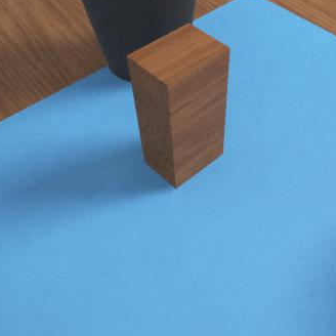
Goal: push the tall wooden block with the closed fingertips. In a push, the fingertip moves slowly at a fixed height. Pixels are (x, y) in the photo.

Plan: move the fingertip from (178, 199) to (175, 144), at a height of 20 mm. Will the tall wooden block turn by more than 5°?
Yes
